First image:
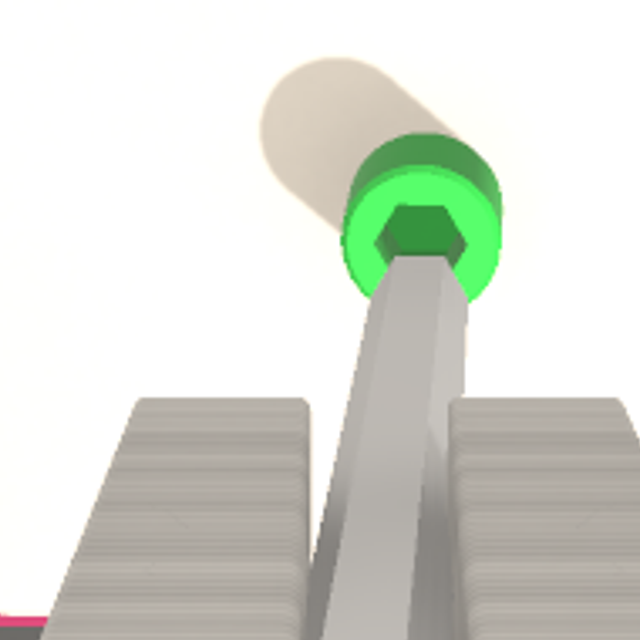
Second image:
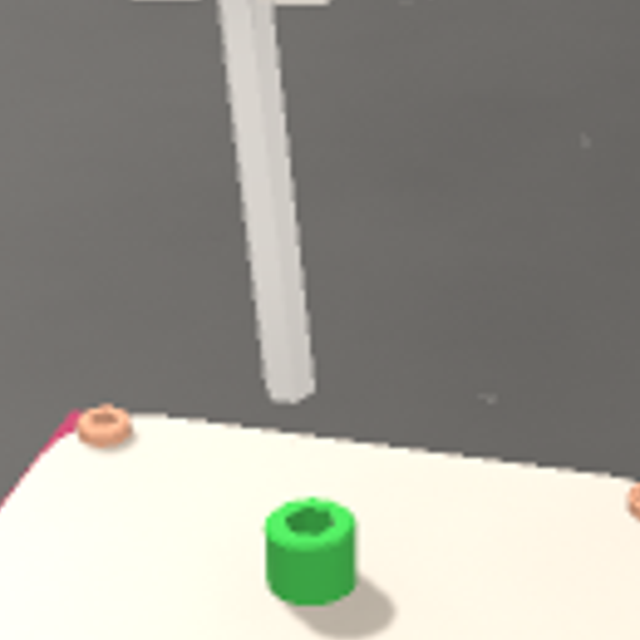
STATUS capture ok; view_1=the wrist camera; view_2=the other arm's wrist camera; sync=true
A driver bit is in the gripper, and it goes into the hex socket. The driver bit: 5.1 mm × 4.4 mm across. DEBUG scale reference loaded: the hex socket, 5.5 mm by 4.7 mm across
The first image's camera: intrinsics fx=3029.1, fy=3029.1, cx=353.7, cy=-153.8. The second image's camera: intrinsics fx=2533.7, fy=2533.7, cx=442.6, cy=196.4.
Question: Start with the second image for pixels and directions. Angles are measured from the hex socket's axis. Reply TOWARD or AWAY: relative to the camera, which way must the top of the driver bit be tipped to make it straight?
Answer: AWAY

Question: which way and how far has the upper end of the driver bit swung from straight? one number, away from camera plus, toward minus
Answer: -8°

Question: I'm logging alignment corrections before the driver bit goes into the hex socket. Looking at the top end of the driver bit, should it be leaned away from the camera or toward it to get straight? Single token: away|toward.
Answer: away

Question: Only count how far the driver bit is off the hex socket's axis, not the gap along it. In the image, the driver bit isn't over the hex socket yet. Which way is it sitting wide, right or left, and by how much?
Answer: Left, 1 mm

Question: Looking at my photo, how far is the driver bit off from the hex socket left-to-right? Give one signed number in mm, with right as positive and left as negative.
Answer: -1 mm

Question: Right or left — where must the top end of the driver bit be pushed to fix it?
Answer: It must be pushed to the right.

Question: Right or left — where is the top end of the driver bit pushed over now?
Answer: It is pushed over to the left.

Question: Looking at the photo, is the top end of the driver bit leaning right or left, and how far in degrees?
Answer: Left, 3°

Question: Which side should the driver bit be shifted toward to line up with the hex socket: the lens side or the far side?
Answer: the far side

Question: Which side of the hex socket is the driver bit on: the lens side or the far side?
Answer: the lens side

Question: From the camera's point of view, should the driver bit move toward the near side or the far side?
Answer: Toward the far side.
